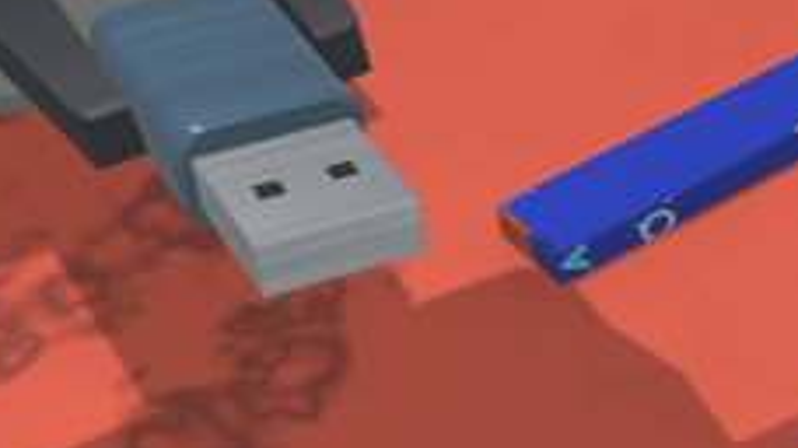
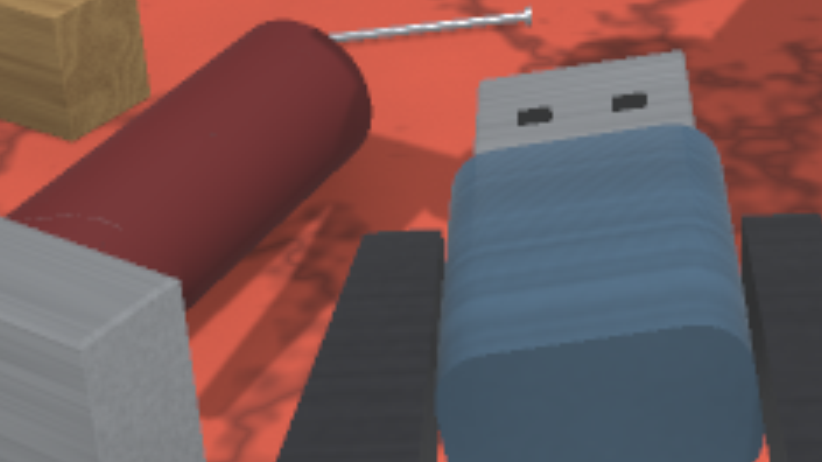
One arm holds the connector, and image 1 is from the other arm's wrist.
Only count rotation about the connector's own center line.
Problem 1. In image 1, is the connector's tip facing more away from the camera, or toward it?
toward
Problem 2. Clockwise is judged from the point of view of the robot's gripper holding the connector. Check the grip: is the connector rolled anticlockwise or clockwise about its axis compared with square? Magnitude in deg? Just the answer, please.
anticlockwise, 6.7°
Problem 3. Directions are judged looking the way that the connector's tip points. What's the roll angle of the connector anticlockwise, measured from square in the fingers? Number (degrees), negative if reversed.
6.7
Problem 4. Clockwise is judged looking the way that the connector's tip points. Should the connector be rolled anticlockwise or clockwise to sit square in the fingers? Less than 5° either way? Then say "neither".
clockwise
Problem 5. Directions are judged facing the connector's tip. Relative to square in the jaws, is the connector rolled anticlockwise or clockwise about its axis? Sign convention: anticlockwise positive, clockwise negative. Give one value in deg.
-6.7
